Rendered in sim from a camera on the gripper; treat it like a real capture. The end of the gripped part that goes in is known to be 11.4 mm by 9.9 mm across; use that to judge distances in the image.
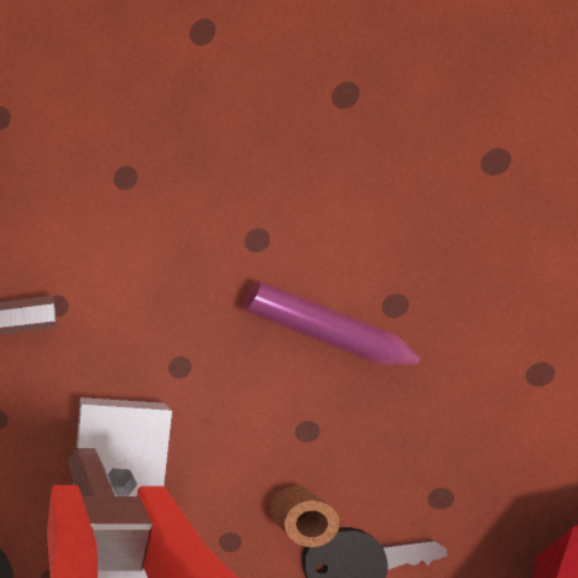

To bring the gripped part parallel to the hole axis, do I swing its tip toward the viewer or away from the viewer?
Away
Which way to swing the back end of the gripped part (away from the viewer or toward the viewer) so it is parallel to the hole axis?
Toward
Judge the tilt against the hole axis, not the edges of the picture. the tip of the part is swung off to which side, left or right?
left
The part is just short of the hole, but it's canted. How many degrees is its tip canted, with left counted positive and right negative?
+6°
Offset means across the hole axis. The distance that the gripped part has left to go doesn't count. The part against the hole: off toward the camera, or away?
toward the camera
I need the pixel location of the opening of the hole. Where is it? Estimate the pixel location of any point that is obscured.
(120, 482)
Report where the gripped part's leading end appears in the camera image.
(84, 459)
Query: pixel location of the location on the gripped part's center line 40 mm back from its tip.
(117, 549)
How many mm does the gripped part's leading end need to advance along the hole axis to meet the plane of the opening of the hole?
12.9 mm
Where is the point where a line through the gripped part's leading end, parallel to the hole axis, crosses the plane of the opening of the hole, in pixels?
(82, 448)
